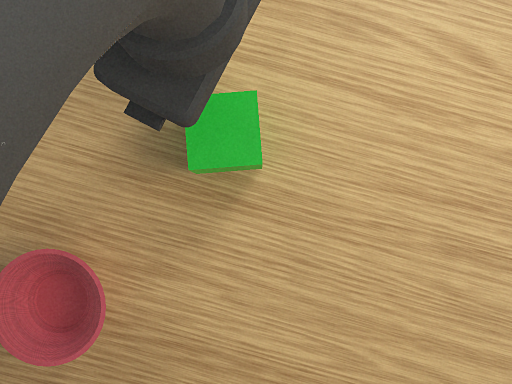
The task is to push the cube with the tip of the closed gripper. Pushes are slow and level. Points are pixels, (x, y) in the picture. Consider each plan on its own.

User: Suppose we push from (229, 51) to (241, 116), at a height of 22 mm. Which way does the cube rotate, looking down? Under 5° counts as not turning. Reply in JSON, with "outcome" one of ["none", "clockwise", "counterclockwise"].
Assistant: {"outcome": "clockwise"}

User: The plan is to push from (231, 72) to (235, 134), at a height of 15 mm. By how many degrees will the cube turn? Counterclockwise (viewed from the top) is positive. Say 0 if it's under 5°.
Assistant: -33
